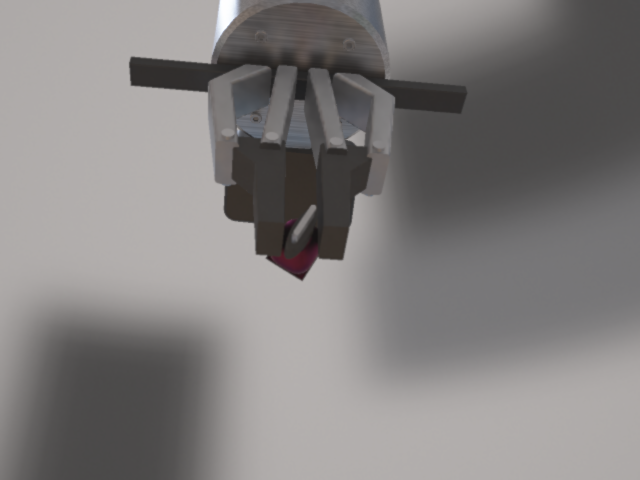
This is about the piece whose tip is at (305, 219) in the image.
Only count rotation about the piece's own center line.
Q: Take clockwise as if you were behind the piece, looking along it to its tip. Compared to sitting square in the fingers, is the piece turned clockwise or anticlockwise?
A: Anticlockwise
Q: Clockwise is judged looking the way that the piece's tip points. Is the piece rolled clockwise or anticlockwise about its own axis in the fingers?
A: Anticlockwise
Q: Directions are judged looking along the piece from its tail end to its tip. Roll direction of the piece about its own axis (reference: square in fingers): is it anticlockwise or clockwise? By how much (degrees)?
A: 29° anticlockwise
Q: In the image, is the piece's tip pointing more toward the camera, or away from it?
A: Toward
